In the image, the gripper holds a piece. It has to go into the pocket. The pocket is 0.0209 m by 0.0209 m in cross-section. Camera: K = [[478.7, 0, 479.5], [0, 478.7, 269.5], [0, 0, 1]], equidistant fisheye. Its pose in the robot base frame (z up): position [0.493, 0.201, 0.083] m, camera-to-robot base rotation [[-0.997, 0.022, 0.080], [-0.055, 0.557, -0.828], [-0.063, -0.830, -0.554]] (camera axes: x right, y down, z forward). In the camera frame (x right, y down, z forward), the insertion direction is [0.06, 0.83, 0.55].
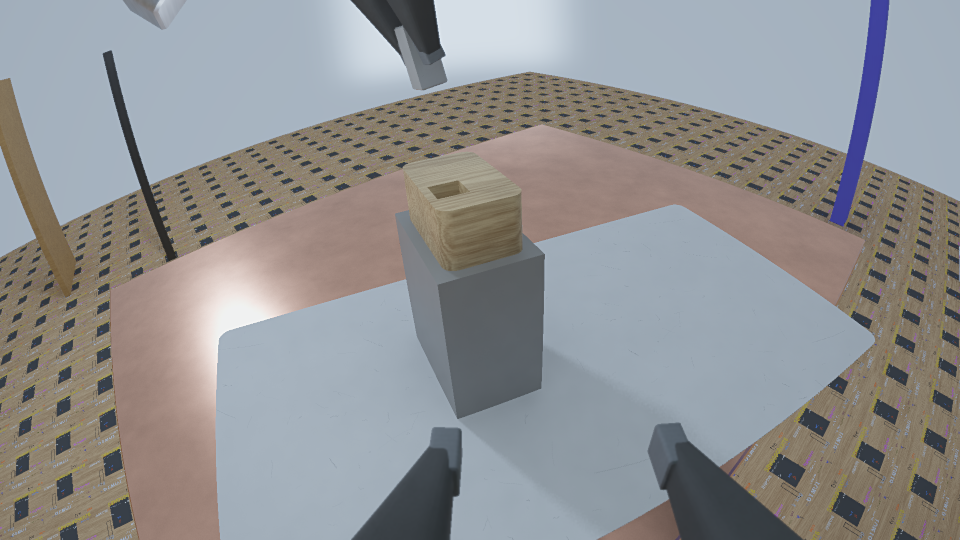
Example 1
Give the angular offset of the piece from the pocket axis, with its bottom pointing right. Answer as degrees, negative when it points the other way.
11
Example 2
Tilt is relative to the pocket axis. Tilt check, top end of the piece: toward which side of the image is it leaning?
Left
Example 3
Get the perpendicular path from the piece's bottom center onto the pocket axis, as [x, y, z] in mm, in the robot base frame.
[-4.1, -2.0, 0.0]
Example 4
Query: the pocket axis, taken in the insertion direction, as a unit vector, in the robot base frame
[0.00, 0.00, -1.00]
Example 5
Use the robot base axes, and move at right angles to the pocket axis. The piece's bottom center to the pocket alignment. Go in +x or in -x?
-x
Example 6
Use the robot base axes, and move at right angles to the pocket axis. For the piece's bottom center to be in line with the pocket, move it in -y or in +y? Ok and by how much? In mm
-y, 2.0 mm
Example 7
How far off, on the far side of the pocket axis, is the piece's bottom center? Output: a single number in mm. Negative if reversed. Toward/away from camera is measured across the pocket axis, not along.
-1.3
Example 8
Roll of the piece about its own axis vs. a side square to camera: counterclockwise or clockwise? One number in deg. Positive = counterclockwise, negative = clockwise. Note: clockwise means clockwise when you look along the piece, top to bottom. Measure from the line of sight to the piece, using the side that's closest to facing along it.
19
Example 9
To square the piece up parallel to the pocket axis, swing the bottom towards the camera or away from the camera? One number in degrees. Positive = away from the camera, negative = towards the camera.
3
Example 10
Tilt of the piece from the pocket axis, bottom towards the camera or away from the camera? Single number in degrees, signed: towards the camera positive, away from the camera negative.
3
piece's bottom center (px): (430, 86)
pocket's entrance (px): (448, 189)
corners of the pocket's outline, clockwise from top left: (427, 187), (458, 180), (470, 191), (437, 199)
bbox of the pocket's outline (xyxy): [427, 180, 470, 199]
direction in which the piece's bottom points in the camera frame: [0.25, 0.82, 0.52]
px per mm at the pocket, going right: 1.6
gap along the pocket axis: 66.1 mm
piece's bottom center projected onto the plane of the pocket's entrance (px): (441, 191)
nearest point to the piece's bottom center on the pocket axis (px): (437, 84)
